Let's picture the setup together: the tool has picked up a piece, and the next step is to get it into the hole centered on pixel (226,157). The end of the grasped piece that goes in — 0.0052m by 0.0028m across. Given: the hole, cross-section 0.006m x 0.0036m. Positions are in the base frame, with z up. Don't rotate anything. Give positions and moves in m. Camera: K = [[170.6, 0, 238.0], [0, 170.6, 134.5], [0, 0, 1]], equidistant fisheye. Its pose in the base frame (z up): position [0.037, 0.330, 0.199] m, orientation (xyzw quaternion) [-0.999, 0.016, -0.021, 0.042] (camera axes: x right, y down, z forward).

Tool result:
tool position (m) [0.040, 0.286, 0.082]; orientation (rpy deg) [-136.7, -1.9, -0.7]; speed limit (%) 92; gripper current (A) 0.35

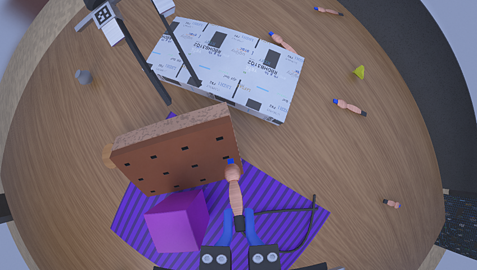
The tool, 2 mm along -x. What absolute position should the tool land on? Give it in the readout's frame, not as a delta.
[0.038, 0.286, 0.082]
